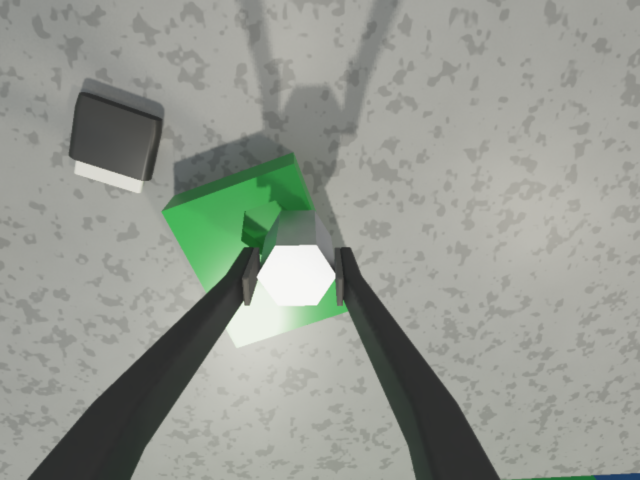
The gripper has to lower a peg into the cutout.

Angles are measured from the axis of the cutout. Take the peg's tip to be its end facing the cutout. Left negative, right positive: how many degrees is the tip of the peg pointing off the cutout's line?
2°

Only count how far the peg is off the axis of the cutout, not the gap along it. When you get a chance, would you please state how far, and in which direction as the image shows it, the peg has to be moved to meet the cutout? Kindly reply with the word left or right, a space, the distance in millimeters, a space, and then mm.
left 13 mm

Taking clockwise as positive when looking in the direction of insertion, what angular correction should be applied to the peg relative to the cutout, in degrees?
-19°

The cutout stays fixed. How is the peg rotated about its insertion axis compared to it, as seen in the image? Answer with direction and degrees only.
clockwise 19 degrees

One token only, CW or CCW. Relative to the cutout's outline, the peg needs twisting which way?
CCW
